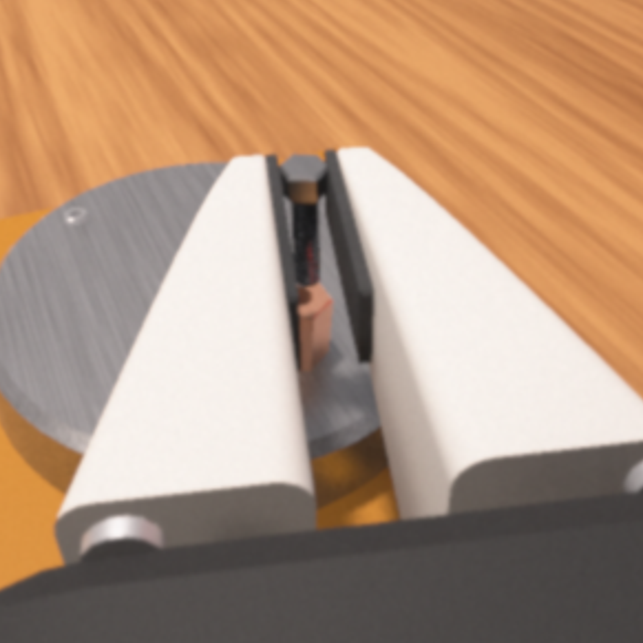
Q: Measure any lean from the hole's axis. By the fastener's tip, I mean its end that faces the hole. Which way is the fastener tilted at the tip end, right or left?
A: Right

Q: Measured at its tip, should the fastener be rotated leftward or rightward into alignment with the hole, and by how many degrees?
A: Leftward, 4°

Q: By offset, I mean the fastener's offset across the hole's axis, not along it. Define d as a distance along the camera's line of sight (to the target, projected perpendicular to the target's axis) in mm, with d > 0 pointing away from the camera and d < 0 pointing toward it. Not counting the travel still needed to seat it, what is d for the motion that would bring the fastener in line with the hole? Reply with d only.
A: 5

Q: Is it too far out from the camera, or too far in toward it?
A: Too far in toward the camera, 5 mm.

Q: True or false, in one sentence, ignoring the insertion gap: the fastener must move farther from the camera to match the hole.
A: True, it must move farther from the camera.

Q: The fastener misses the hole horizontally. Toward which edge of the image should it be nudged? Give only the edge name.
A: left

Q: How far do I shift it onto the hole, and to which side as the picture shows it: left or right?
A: 1 mm to the left
